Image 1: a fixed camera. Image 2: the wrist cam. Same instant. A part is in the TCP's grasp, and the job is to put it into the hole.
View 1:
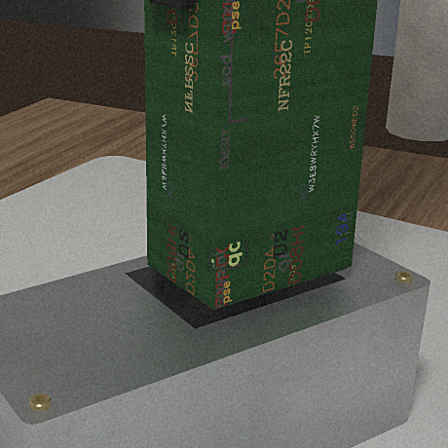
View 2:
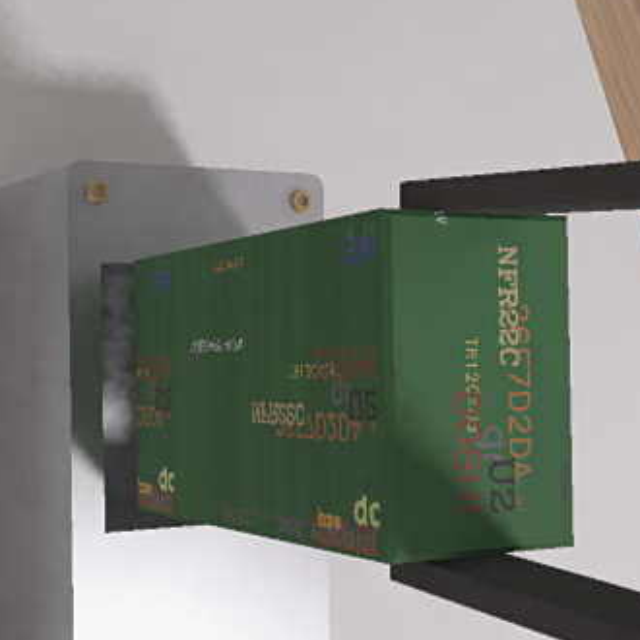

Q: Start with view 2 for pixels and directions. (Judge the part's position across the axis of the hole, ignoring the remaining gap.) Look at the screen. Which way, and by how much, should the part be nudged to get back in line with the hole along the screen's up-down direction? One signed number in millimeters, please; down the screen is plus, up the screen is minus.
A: +2.4 mm

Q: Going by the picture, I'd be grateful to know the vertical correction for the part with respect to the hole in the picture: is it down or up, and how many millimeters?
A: Down, 2.4 mm

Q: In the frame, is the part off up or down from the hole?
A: up

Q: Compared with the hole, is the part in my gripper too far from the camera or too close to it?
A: It's too far from the camera.

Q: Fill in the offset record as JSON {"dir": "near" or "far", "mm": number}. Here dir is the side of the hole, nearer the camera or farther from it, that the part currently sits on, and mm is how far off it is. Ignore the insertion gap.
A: {"dir": "far", "mm": 2.9}

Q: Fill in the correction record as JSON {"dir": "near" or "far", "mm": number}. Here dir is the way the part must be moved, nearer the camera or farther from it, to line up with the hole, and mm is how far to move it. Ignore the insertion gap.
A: {"dir": "near", "mm": 2.9}

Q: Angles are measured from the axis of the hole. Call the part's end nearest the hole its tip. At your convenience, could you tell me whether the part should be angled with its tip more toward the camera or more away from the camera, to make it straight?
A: Toward
